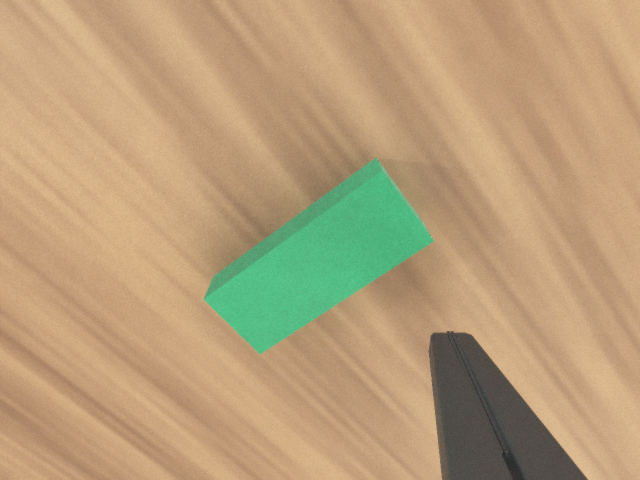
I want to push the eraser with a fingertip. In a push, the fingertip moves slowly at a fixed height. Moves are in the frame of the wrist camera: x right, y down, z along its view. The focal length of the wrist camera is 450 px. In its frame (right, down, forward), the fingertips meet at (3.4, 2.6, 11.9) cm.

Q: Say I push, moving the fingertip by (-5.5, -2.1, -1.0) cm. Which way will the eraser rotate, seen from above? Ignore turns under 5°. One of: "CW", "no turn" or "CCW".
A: CW
